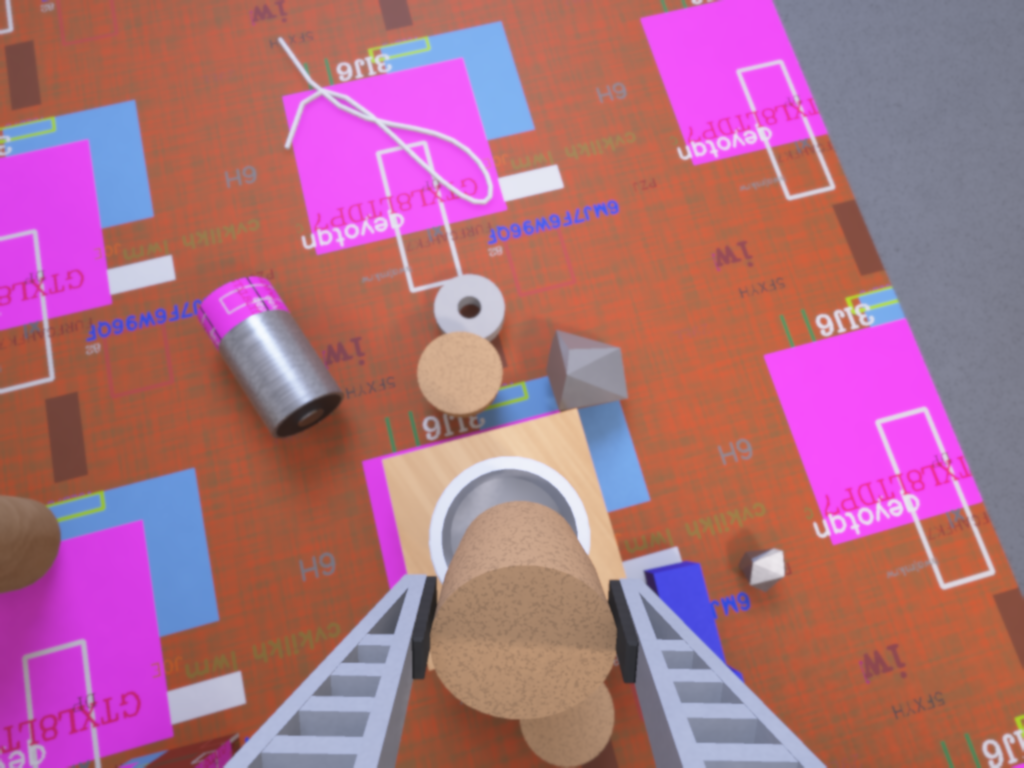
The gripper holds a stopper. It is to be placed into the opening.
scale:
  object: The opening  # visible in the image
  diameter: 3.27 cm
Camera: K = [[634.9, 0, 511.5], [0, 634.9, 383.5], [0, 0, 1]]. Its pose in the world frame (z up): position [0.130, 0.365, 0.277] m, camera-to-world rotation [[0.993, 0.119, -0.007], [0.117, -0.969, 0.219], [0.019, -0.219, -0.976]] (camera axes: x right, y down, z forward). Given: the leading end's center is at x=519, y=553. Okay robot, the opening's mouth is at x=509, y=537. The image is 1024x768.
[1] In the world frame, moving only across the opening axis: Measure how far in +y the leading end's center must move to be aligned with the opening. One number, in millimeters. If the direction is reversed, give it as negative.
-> +3.1
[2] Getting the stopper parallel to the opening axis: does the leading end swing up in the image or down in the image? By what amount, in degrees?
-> 31° down
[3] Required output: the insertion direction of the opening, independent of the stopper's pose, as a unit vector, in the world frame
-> [0.00, 0.00, -1.00]
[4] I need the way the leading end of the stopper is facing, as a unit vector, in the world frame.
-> [-0.06, 0.51, -0.86]
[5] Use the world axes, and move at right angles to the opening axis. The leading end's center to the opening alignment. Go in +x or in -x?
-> -x
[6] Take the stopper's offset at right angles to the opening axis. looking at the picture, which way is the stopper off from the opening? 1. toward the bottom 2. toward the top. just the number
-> 1
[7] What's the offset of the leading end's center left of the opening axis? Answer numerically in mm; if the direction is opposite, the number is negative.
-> -2.0
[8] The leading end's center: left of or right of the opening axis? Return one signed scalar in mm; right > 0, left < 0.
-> +2.0
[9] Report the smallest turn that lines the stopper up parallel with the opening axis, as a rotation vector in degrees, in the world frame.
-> [-31, -4, 0]
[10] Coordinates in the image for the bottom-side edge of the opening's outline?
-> x=509, y=609
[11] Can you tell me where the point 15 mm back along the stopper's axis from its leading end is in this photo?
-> x=521, y=595
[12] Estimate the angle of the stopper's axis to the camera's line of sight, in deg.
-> 33
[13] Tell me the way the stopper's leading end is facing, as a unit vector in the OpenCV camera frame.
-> [-0.02, -0.32, 0.95]
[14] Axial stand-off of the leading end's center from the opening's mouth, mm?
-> Unclear from nearly end-on: about 0 to 14 mm. A side view would help.
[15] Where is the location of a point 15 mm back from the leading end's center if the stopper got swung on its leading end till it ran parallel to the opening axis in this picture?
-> x=521, y=556
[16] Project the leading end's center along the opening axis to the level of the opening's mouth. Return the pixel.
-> x=518, y=551
